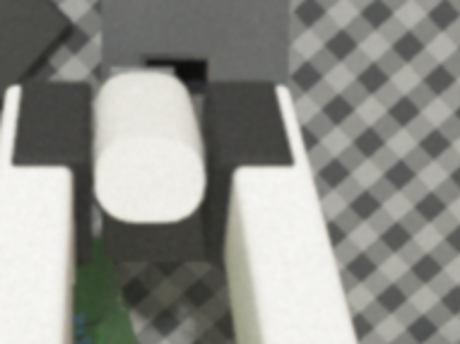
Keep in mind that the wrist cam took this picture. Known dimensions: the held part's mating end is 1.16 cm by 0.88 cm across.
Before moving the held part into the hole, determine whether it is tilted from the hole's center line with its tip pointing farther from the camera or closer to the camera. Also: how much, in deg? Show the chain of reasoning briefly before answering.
If it were straight, the held part would be seen about 17° from end-on
It's seen about 16° from end-on
Its back end leans 17 - 16 = 1° closer to the camera, so its tip points farther from the camera
=> 1 degree farther
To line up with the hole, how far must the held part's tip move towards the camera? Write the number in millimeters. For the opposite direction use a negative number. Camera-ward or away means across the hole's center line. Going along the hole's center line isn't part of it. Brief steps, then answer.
Tip at (141, 84), hole at (177, 76)
Gap along the axis ≈ 7.0 mm
Pushed straight in, it lands at (140, 74)
Its miss has a component of 9.4 px closer to the camera
Scale that way ≈ 4.97 px/mm
Offset = 9.4 / 4.97 = 1.9 mm
=> -1.9
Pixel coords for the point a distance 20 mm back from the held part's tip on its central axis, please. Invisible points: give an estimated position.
(144, 118)
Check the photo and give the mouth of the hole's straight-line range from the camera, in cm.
16.4 cm
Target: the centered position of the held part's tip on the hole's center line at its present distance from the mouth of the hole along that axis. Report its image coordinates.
(180, 87)
